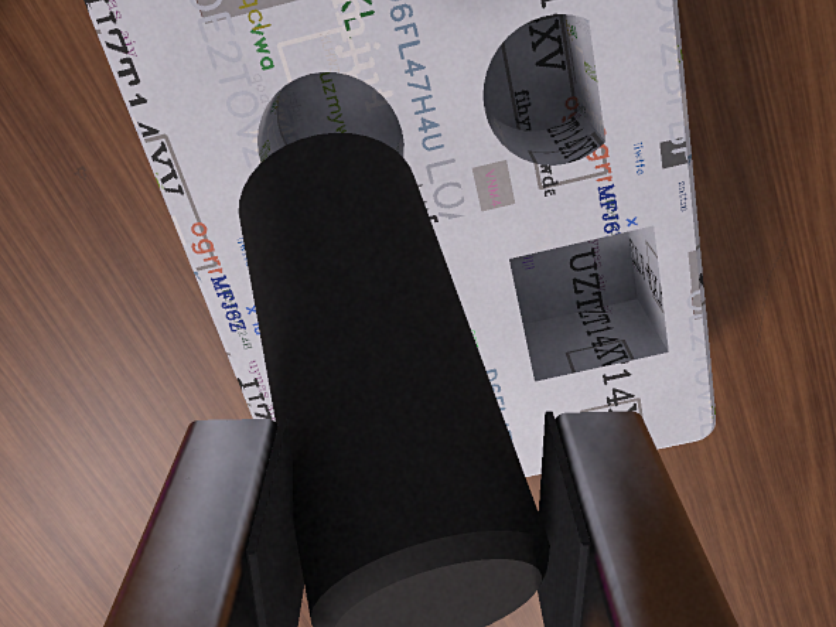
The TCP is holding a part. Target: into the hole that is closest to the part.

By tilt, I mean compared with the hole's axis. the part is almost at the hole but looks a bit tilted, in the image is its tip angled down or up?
its tip is angled up.
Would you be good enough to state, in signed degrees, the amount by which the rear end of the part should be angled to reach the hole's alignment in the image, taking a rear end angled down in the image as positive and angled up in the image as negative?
-25°
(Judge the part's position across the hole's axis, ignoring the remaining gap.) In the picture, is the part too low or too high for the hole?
It's too high in the picture.
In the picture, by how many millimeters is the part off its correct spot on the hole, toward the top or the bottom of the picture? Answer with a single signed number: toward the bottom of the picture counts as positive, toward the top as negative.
-3.3 mm
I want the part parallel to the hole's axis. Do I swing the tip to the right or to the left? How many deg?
Right, 13°
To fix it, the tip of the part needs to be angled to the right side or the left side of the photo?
It needs to be angled to the right side.
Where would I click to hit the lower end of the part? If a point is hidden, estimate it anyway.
[327, 197]
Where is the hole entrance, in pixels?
[331, 147]
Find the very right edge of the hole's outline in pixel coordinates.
[404, 147]
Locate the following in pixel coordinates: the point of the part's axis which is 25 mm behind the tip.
[361, 323]
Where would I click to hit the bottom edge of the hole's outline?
[335, 217]
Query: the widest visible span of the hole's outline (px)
150 px
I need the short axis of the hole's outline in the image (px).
142 px
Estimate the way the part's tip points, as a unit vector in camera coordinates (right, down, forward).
[-0.26, -0.77, 0.58]
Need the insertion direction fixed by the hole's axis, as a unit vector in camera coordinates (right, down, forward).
[-0.04, -0.47, 0.88]
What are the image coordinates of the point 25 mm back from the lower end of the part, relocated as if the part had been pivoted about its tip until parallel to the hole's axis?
[310, 259]
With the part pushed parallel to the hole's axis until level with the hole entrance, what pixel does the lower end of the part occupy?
[346, 130]
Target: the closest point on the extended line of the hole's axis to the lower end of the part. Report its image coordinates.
[308, 218]
